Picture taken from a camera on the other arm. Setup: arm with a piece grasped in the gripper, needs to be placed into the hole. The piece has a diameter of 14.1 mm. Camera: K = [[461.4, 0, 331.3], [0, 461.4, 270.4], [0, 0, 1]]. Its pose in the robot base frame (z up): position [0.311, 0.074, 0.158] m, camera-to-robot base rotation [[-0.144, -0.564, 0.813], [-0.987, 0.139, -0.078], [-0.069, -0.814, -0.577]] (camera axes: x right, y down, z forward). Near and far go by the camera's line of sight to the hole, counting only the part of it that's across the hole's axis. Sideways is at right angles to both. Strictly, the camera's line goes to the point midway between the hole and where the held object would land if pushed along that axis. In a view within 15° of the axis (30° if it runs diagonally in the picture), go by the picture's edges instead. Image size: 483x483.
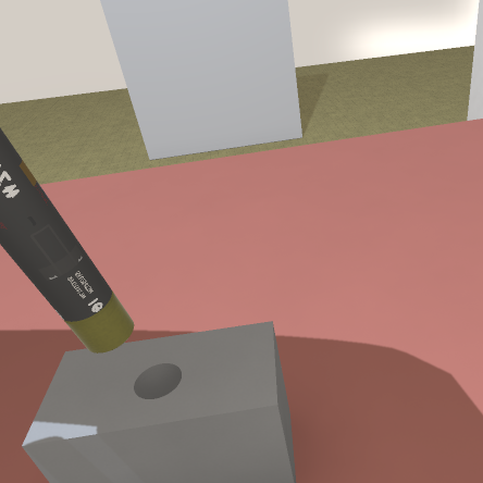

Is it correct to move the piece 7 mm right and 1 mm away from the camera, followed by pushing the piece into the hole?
Not yet. Swing the piece's upper end 9 degrees right, pivoting on its leading end. Then make that move, and guide it straight in.

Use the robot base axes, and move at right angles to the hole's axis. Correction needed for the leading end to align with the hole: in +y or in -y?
-y

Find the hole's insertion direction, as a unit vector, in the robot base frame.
[0.00, 0.00, -1.00]

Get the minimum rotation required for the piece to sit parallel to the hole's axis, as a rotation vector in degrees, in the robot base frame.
[7, 5, 0]

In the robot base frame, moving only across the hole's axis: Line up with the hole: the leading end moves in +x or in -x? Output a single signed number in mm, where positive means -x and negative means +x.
-4
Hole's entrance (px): (158, 380)
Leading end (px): (111, 336)
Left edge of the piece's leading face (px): (91, 347)
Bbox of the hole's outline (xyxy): [133, 363, 181, 399]
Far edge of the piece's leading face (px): (107, 324)
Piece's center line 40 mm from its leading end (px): (29, 227)
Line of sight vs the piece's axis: 53 degrees

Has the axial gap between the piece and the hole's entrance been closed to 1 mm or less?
No
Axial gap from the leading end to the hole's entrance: 25 mm
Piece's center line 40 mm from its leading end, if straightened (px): (55, 215)
